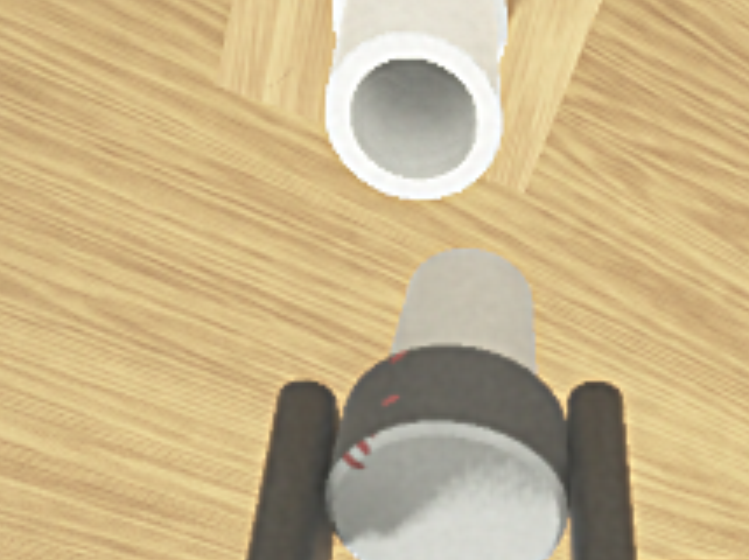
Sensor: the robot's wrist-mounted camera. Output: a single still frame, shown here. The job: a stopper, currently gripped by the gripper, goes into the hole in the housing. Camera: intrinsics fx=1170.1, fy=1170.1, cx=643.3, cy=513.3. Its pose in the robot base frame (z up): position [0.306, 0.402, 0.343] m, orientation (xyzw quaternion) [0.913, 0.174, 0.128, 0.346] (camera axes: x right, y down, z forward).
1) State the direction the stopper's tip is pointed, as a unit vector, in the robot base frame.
[0.05, 0.07, -1.00]
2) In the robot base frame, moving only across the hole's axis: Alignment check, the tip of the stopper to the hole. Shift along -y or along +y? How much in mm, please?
5.3 mm +y
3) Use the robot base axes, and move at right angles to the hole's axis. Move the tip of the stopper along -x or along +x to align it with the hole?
-x
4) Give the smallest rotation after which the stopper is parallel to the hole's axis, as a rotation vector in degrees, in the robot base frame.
[-4, 3, 0]
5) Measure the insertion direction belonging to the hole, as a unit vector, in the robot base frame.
[0.00, 0.00, -1.00]
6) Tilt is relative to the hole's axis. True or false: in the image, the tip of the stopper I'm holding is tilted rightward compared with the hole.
True
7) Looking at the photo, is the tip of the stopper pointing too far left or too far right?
It's pointing too far right.
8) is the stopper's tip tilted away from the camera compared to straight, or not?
no
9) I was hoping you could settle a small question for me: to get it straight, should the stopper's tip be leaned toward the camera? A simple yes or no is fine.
No
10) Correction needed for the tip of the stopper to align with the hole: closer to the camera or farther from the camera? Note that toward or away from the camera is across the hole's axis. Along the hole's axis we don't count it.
Closer
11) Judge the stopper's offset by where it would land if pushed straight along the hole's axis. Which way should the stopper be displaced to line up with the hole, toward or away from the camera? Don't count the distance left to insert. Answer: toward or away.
toward
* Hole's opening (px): (414, 120)
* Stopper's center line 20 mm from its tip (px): (460, 397)
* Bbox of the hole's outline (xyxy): [349, 57, 478, 179]
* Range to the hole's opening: 19.1 cm
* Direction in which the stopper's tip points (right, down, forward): [-0.04, -0.71, 0.70]
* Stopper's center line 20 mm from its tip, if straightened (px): (471, 390)
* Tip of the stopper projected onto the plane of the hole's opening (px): (469, 173)
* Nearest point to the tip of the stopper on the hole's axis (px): (406, 245)
